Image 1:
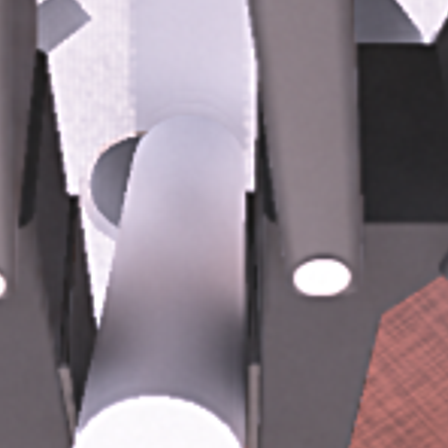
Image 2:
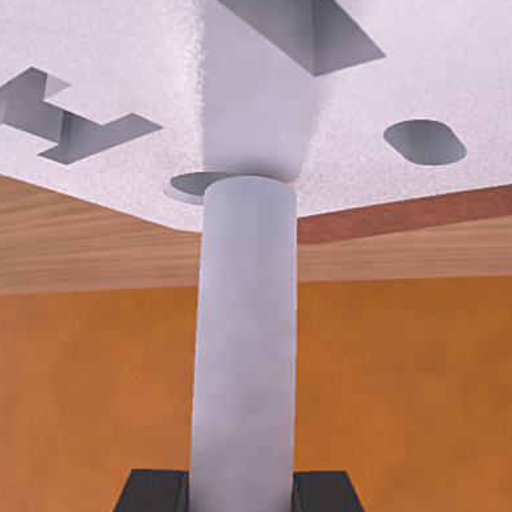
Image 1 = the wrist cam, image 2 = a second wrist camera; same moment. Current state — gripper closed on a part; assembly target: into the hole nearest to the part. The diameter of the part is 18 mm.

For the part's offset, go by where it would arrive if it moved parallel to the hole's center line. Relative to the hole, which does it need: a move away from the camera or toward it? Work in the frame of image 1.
away

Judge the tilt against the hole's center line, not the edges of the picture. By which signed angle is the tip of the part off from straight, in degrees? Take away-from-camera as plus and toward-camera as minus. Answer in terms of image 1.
+6.1°

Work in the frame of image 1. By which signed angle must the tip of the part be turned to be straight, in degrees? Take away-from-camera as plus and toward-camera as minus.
-6.1°

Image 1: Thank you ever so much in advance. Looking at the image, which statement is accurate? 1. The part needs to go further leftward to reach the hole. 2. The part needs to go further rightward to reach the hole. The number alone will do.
1
